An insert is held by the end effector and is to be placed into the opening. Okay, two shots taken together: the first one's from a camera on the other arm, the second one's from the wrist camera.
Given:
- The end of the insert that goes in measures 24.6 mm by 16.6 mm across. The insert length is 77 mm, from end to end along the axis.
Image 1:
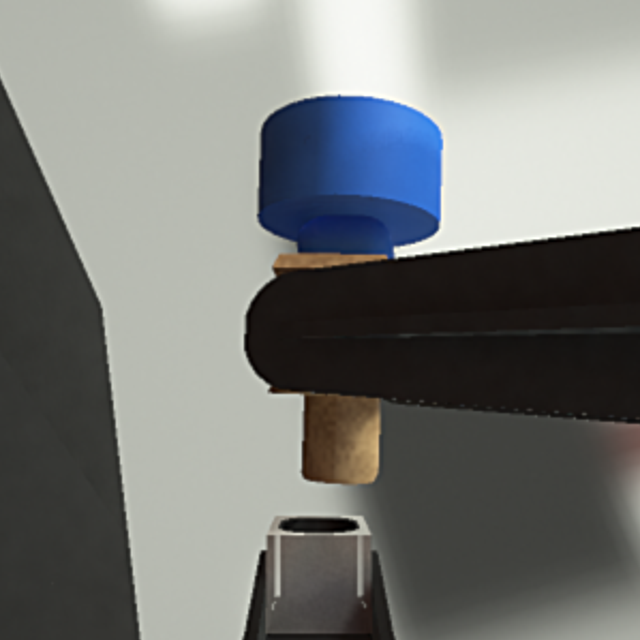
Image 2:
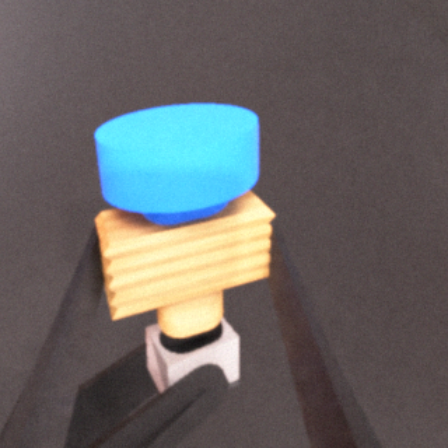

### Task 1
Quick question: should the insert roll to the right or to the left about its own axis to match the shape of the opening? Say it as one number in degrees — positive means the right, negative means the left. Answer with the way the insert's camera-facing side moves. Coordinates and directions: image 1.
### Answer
8

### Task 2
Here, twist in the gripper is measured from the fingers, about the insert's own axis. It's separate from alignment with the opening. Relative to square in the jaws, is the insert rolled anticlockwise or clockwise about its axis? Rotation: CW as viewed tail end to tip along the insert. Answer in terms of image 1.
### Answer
Anticlockwise

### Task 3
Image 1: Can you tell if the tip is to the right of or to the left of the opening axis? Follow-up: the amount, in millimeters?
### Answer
4.9 mm right

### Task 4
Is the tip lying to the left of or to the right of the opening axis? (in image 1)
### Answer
Right

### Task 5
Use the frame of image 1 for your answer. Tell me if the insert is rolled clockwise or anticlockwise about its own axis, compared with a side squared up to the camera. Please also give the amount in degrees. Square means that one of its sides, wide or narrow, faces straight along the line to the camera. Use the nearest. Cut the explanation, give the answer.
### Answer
6° clockwise

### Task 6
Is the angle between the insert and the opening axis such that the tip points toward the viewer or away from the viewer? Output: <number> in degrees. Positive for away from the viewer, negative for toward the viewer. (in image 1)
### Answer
3

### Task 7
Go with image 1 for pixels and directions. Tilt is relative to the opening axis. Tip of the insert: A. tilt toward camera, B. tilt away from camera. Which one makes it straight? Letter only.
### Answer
A

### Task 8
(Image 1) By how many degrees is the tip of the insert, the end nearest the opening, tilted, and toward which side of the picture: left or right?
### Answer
2° to the left

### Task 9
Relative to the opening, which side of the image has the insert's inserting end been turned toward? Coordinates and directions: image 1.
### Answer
Left

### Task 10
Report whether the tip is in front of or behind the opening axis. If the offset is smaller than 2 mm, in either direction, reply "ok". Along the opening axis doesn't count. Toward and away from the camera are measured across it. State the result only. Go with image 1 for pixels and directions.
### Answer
In front
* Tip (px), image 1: (340, 476)
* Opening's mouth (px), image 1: (318, 524)
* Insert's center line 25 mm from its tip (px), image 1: (344, 366)
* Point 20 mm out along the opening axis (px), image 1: (318, 436)
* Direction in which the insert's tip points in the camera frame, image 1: [-0.04, 1.00, -0.03]
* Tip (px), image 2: (190, 317)
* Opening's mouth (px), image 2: (191, 332)
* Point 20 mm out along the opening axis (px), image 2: (190, 287)
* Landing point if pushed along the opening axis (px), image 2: (191, 342)
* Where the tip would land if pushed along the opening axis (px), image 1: (340, 526)
